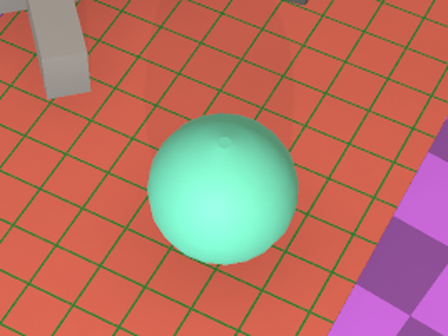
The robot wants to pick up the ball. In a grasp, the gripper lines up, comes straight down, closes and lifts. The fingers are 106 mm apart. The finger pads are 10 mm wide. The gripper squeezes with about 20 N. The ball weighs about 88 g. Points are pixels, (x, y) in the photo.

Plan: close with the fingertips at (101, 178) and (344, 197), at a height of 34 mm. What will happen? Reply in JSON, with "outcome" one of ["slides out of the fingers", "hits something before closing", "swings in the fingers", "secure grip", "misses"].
{"outcome": "secure grip"}
